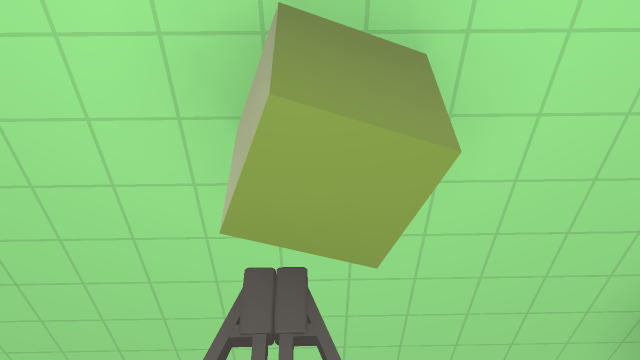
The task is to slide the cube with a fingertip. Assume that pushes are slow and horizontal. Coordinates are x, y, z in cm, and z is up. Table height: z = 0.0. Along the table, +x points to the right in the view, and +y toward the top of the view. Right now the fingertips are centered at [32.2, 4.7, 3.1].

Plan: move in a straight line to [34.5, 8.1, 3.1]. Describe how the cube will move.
It slides, and turns counterclockwise by about 30° (seen from above).
